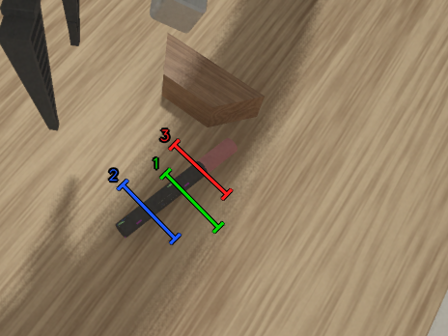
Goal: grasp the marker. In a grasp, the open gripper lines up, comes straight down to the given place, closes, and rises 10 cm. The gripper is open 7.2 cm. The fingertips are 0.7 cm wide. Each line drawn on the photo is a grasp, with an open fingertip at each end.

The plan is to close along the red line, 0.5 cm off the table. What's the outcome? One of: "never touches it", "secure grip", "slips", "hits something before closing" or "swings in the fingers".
secure grip
